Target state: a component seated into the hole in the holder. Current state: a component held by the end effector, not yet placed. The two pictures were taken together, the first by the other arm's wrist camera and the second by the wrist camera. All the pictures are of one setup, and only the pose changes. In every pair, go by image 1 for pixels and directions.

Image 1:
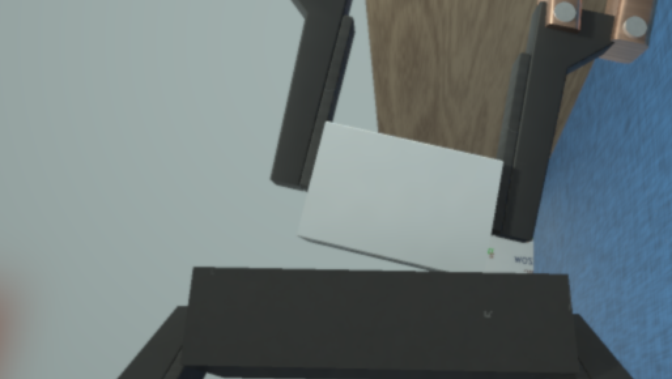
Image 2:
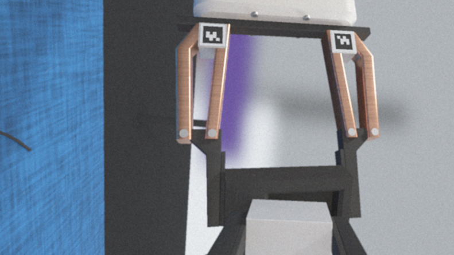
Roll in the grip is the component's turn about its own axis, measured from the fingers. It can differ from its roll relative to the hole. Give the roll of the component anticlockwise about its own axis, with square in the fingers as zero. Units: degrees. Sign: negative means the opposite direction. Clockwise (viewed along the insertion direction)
0
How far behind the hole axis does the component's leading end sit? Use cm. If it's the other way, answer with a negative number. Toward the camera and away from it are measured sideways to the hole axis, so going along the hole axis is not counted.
-0.02
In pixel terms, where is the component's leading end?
(388, 259)
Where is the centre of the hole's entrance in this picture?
(341, 288)
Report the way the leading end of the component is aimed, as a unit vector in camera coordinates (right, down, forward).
[-0.23, 0.92, -0.31]

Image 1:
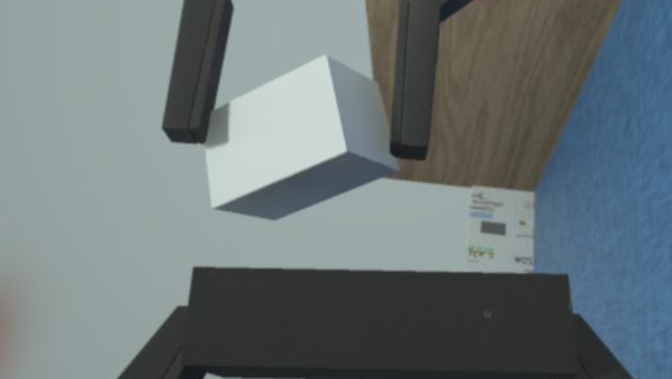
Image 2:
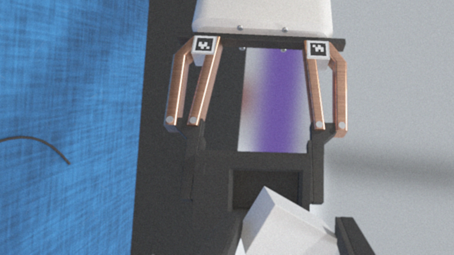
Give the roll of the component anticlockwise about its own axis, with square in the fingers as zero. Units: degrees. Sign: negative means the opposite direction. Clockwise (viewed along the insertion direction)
-31
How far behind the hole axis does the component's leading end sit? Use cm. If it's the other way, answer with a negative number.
0.74
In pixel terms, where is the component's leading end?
(307, 189)
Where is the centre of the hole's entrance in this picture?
(341, 288)
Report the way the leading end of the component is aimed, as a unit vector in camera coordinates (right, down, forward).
[0.21, 0.85, -0.47]

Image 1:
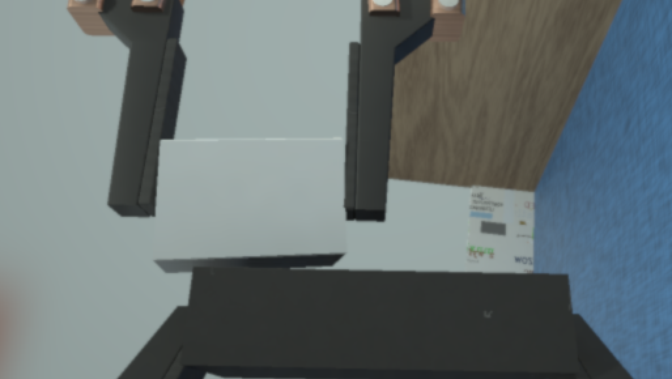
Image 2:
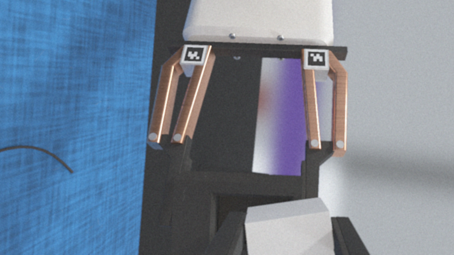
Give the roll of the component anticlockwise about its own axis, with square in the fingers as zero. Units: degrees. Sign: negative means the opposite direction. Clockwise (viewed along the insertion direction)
9
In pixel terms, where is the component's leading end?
(251, 264)
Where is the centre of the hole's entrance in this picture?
(341, 288)
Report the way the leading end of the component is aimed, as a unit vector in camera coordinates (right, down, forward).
[0.06, 0.92, -0.40]

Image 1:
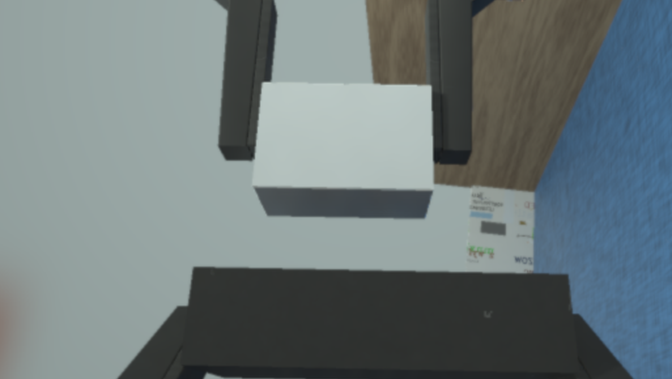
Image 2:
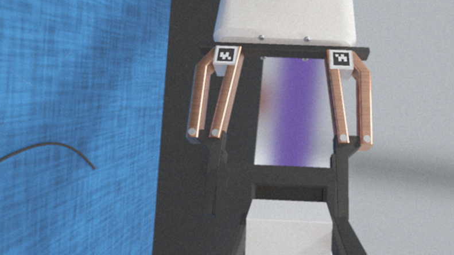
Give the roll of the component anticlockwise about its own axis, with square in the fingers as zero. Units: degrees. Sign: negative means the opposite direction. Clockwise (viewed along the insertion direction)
0
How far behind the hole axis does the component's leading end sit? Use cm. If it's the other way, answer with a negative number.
0.00
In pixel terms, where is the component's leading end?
(344, 204)
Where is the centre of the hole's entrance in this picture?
(341, 288)
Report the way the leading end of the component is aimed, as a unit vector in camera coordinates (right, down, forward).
[-0.02, 0.88, -0.48]

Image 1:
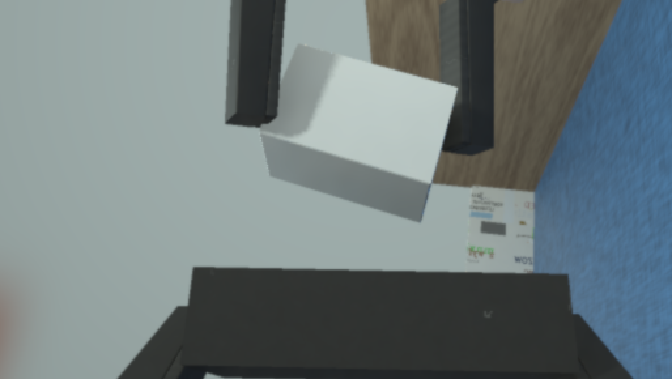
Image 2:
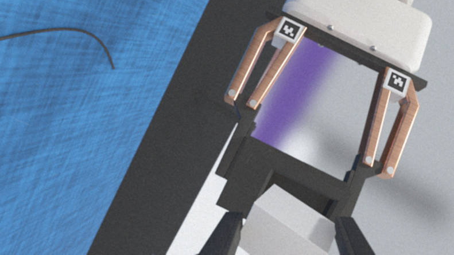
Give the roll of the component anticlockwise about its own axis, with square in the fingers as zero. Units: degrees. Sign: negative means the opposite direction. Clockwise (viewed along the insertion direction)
-24
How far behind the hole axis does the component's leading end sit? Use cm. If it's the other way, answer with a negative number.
-0.26
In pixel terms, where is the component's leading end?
(343, 180)
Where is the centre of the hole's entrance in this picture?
(341, 288)
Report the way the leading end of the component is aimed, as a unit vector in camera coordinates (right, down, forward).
[-0.30, 0.79, -0.54]

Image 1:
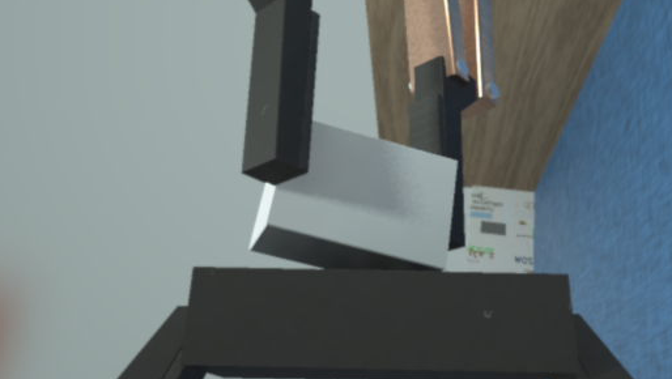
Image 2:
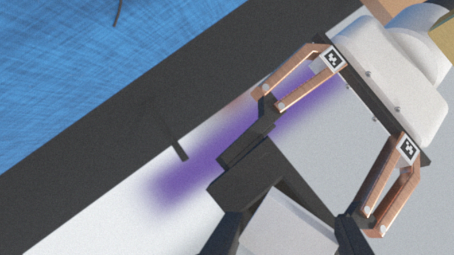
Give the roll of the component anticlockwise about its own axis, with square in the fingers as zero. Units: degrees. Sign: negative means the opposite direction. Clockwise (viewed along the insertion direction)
-31
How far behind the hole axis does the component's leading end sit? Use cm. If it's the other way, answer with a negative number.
-0.07
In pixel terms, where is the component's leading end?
(342, 259)
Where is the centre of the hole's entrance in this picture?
(341, 288)
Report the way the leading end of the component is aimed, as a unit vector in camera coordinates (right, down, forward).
[-0.16, 0.84, -0.52]
